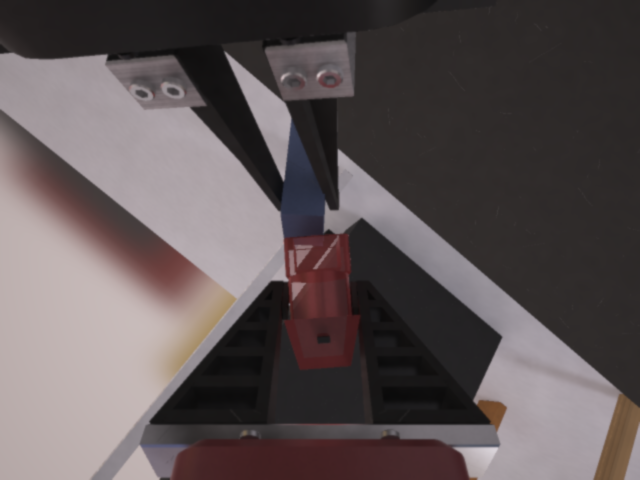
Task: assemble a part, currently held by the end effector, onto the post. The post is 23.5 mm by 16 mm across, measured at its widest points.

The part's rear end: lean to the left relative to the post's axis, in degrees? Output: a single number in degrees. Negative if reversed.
-8

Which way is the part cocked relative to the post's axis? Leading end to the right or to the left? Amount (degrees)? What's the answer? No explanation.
left, 8°

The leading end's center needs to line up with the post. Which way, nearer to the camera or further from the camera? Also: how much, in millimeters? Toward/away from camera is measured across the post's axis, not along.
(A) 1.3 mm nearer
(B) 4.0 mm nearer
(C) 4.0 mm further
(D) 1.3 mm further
C

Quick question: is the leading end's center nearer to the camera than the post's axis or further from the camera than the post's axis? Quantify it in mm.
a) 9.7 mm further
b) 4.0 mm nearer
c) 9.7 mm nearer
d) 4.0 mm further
b

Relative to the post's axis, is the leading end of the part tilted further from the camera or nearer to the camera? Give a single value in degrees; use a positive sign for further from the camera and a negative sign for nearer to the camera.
-18

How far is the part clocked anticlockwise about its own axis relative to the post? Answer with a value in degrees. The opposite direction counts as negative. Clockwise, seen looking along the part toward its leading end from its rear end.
0

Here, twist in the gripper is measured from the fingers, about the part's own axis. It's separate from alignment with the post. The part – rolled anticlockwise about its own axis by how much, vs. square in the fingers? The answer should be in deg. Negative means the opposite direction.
0

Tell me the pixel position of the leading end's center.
(315, 242)

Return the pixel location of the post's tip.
(302, 231)

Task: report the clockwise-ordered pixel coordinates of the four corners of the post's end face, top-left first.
(280, 214), (323, 216), (322, 246), (284, 244)

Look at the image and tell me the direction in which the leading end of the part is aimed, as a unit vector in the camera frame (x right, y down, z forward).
[-0.07, -0.98, 0.18]

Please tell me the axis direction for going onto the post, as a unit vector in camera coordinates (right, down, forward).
[0.05, -0.87, 0.49]

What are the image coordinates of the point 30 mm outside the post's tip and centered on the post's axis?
(296, 303)

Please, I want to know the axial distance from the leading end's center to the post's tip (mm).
7.0 mm

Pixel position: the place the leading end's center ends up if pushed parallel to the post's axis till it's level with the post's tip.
(316, 226)

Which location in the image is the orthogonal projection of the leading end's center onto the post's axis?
(301, 246)
